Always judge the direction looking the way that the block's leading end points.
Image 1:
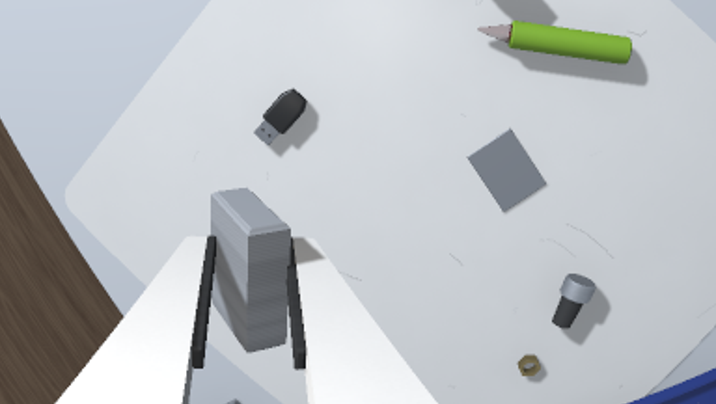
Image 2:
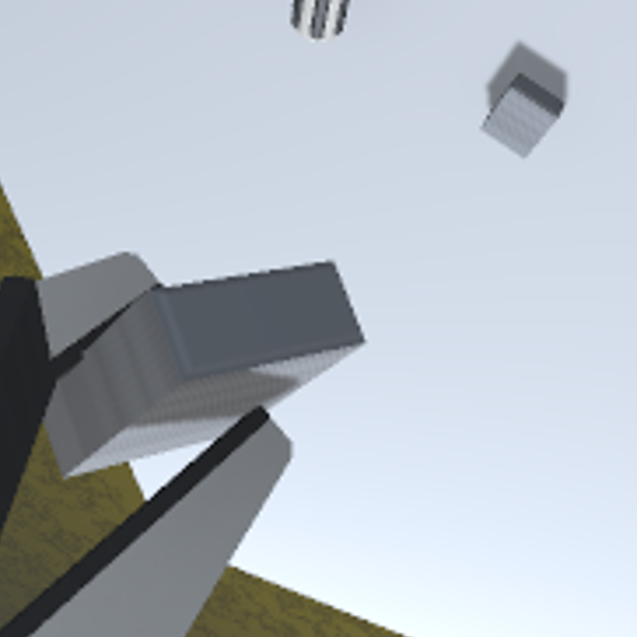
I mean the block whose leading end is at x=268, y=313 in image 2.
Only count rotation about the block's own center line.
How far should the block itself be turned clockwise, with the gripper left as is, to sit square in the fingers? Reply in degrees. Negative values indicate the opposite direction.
23

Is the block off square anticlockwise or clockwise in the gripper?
Anticlockwise
